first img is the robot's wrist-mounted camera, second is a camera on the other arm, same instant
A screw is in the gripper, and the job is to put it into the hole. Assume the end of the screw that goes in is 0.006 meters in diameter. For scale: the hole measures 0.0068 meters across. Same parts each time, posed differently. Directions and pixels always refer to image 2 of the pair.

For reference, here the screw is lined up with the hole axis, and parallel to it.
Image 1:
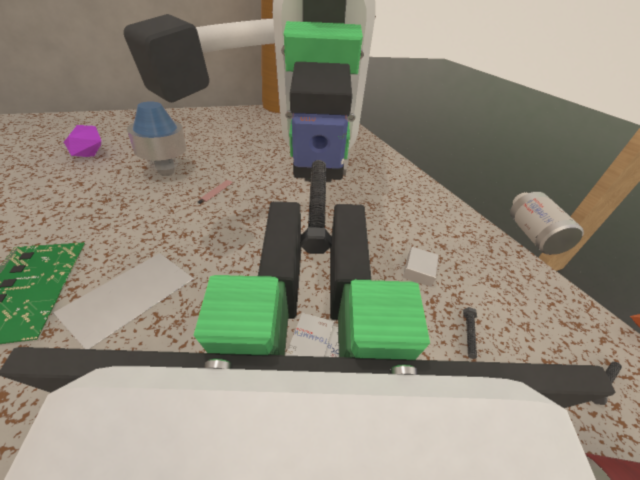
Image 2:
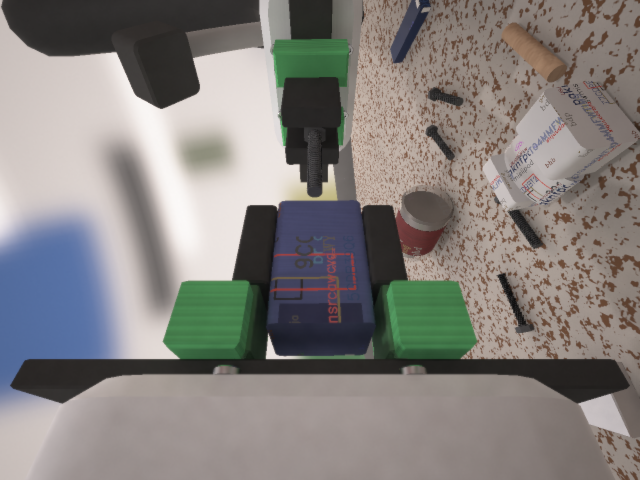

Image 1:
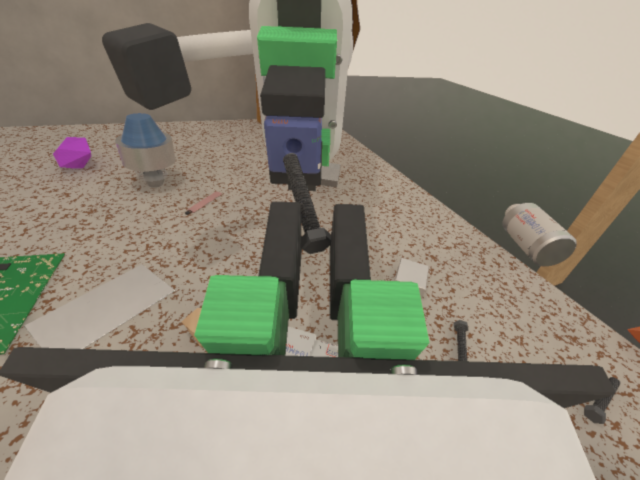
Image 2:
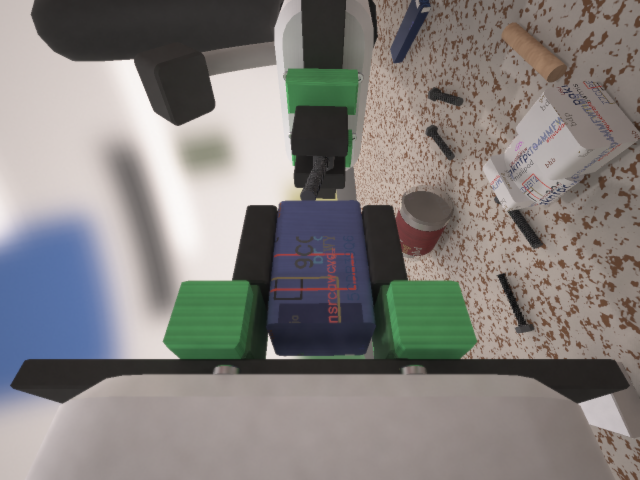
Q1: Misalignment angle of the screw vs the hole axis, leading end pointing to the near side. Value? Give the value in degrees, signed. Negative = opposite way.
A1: 16.9

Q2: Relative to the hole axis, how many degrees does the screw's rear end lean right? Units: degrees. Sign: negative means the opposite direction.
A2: 10.2

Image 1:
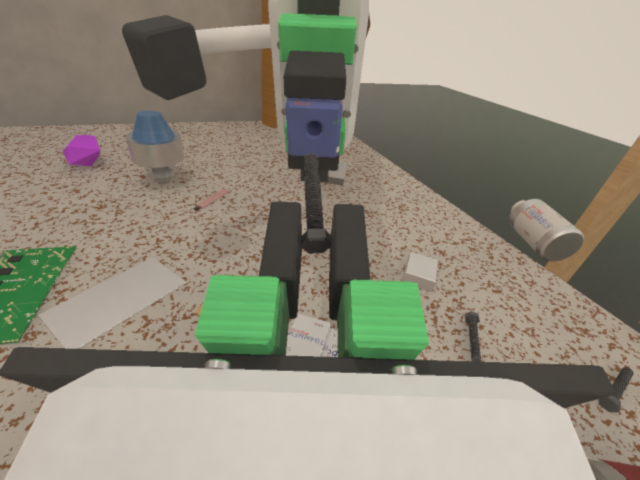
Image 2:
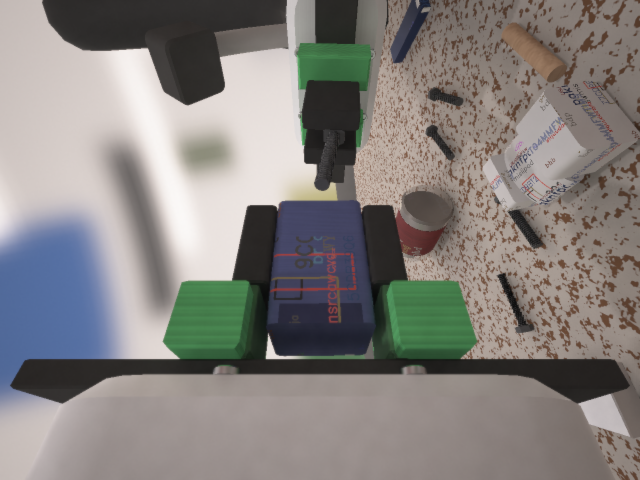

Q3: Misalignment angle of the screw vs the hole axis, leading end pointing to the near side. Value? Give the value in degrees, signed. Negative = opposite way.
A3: 5.1

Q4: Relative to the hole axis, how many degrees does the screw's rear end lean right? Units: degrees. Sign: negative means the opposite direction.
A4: 9.4

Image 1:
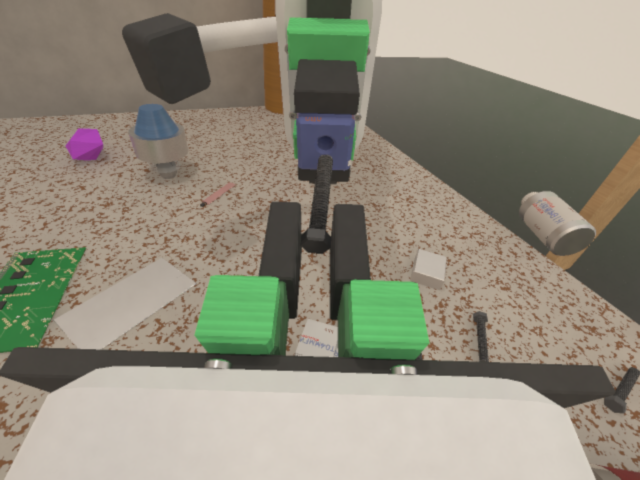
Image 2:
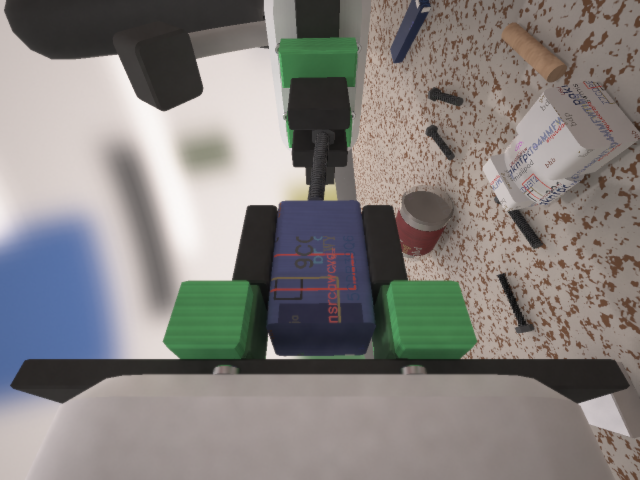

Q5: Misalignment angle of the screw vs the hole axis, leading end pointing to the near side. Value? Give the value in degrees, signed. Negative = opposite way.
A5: -4.1

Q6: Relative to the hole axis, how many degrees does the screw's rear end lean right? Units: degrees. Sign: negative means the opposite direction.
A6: 5.2

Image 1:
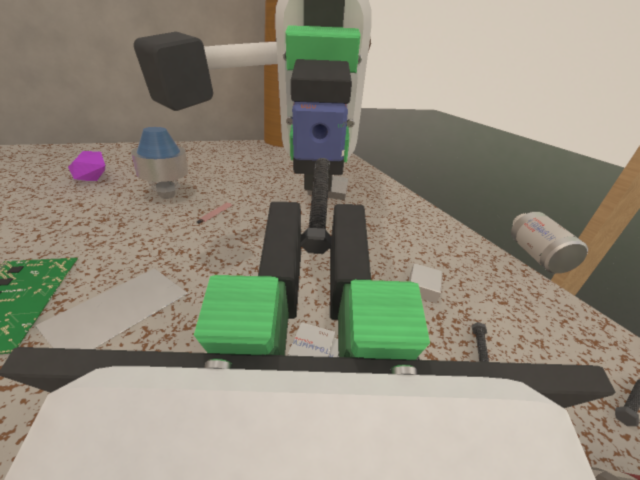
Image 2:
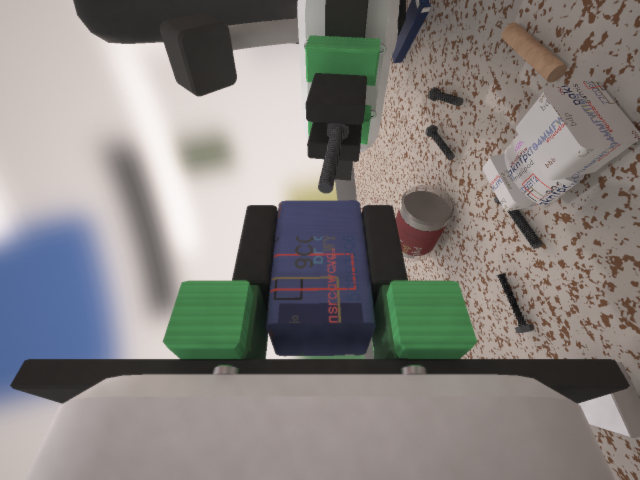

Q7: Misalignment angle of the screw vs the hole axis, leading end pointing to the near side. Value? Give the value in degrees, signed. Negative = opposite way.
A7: -2.1

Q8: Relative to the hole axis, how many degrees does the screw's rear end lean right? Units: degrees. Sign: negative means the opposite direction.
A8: 9.9
